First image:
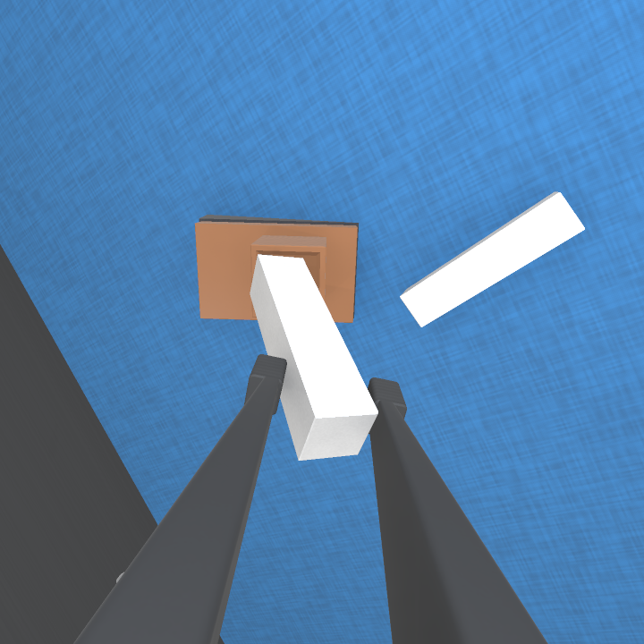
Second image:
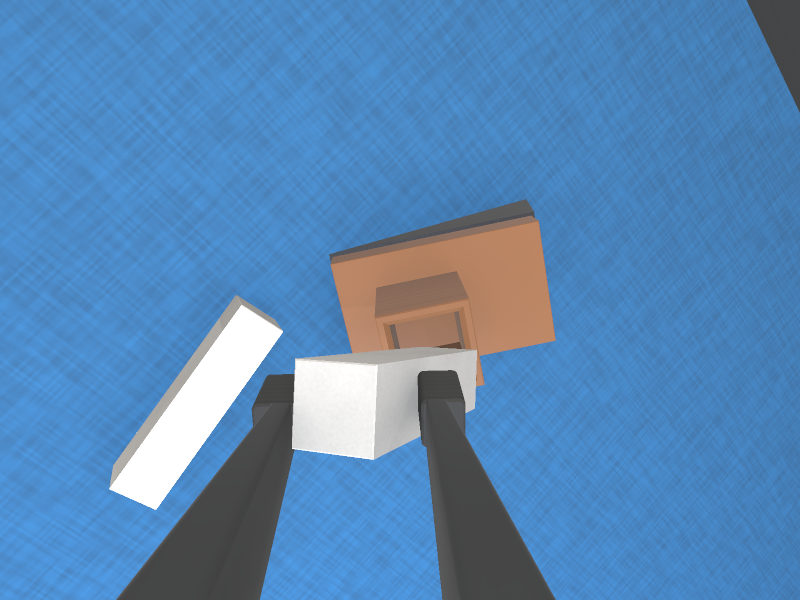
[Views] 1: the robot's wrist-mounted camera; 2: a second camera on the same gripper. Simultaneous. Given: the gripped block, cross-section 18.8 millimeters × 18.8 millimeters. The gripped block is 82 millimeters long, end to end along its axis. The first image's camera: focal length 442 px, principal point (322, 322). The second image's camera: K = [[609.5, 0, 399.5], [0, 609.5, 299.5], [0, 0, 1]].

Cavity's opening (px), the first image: (288, 282)
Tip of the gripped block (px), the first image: (275, 275)
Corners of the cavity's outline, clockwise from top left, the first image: (260, 254), (316, 256), (314, 310), (261, 308)
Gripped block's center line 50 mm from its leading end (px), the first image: (308, 359)
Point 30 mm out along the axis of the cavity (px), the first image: (281, 299)
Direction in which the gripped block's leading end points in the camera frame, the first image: [-0.29, -0.63, 0.72]
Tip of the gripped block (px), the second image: (448, 376)
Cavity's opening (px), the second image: (430, 352)
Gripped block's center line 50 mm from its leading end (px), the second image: (391, 392)
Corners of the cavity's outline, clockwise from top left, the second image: (389, 326), (459, 312), (471, 376), (403, 390)
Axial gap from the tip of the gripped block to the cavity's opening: 11.1 mm
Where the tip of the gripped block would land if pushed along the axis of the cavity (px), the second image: (445, 363)
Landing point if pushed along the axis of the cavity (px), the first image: (278, 270)
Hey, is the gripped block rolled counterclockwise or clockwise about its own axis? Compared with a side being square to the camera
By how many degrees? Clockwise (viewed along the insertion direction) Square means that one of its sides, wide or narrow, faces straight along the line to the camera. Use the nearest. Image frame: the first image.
Clockwise, 29 deg
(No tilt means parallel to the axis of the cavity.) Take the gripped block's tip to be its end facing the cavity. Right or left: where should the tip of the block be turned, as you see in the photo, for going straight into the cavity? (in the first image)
right
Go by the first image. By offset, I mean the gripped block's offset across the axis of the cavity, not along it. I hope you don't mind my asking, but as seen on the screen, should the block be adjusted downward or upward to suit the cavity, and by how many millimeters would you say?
Downward, 5.4 mm
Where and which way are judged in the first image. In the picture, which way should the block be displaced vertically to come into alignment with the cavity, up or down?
Down
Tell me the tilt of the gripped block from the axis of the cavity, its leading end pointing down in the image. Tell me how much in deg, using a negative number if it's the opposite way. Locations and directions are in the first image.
-23
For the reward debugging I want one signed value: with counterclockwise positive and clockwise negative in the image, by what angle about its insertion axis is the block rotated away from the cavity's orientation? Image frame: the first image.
-11°
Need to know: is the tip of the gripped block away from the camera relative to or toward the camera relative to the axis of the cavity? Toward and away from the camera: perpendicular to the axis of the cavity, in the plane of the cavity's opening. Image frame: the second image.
Away
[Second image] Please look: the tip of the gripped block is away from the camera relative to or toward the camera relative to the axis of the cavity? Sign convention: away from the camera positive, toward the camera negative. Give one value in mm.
5.4
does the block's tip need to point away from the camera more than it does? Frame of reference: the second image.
no
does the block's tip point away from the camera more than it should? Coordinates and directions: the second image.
yes
